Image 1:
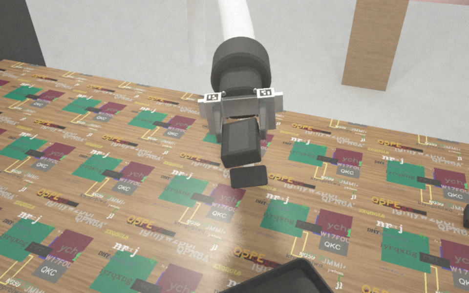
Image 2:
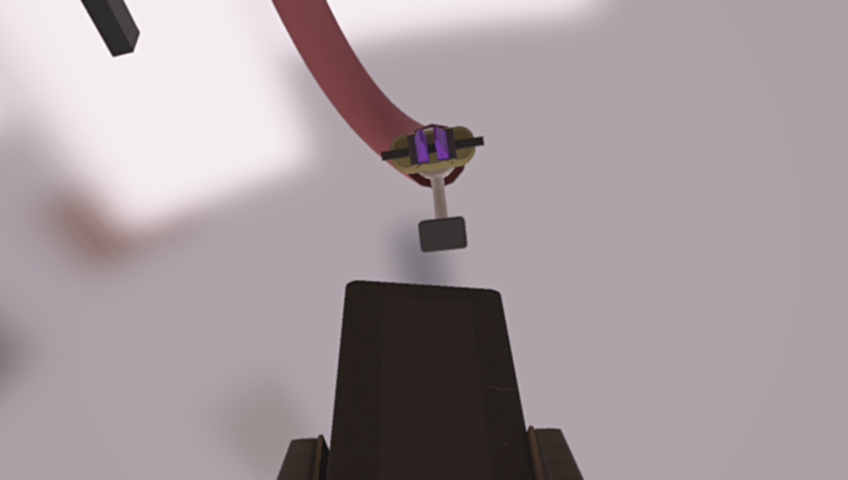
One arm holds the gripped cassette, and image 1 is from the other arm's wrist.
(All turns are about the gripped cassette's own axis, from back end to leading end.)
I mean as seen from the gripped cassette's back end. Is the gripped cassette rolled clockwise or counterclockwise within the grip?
Clockwise
